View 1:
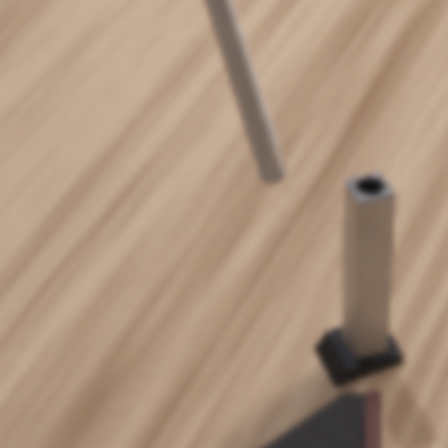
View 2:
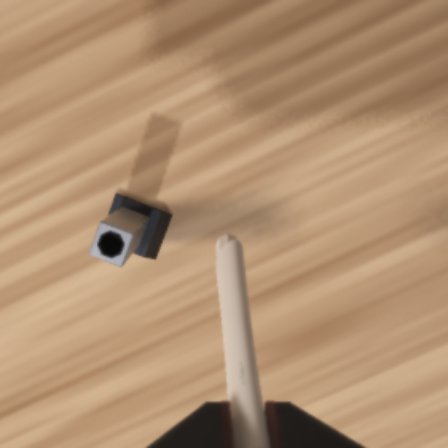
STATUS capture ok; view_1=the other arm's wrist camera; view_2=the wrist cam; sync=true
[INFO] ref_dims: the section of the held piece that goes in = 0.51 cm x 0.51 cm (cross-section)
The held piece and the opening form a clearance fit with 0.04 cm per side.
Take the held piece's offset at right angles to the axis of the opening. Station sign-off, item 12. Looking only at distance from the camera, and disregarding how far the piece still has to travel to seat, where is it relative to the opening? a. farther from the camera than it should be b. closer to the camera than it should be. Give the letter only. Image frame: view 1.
b

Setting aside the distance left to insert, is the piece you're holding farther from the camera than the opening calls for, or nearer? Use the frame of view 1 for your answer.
Nearer

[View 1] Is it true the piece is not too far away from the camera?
Yes

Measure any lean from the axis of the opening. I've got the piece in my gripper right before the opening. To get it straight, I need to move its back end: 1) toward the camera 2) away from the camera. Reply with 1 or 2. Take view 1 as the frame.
1

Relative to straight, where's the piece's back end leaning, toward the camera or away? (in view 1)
It's leaning away from the camera.

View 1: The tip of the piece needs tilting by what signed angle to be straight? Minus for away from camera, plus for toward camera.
-14°

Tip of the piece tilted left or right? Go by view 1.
Right

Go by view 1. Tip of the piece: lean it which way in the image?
Left

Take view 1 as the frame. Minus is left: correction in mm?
19 mm

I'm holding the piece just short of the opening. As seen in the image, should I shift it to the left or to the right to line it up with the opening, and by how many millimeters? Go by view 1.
To the right, 19 mm
